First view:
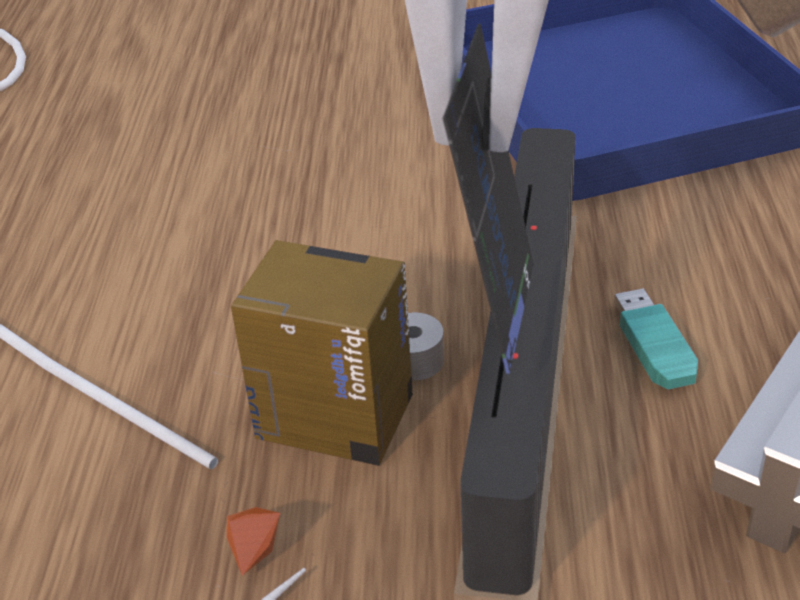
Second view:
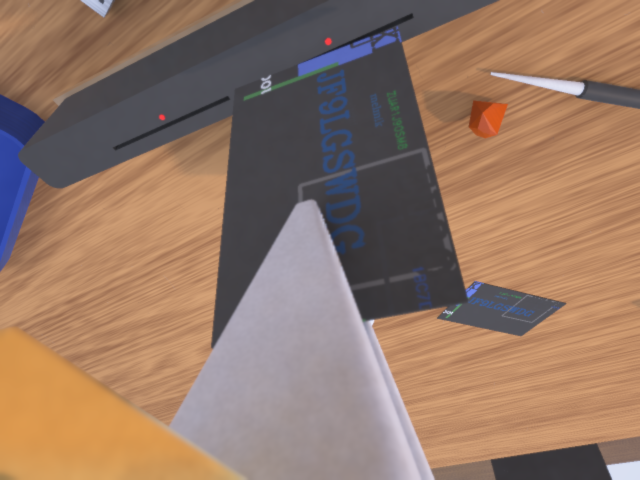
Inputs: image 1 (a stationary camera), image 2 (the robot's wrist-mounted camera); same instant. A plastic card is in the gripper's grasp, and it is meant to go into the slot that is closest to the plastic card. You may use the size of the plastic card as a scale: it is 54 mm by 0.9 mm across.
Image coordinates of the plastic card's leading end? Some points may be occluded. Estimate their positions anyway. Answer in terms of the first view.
[520, 316]
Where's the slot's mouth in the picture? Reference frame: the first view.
[503, 355]
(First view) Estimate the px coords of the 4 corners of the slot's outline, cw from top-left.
[509, 301], [514, 301], [496, 415], [491, 415]
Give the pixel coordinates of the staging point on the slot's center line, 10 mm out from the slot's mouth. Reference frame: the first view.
[503, 331]
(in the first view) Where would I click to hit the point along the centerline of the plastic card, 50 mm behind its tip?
[489, 180]
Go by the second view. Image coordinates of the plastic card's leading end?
[311, 60]
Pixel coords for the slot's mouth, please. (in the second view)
[332, 51]
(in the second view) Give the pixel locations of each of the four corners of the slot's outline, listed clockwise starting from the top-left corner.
[261, 80], [410, 13], [411, 18], [263, 84]
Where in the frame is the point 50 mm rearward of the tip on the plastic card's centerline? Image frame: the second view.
[319, 186]
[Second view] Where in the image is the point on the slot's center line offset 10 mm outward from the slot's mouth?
[333, 64]
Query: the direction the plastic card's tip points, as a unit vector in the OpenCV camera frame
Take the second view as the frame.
[-0.05, -0.85, 0.53]
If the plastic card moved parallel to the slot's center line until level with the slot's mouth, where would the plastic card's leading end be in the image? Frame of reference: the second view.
[312, 44]
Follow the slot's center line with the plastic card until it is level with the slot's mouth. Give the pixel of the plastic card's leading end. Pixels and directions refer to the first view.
[520, 345]
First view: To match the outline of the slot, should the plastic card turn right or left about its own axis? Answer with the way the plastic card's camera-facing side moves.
right
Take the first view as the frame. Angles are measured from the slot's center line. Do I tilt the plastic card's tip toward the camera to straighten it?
No.
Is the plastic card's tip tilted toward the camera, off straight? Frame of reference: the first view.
Yes.
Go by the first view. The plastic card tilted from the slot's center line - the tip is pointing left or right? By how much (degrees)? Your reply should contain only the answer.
right, 11°
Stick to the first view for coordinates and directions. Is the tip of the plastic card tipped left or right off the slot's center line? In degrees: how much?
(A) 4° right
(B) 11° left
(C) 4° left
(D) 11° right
D
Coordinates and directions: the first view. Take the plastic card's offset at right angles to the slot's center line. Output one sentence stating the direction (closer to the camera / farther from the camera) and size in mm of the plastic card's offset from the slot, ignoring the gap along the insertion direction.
The plastic card is 4.7 mm farther from the camera.
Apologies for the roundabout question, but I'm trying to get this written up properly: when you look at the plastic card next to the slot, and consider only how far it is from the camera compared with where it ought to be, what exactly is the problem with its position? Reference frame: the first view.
It's too far from the camera
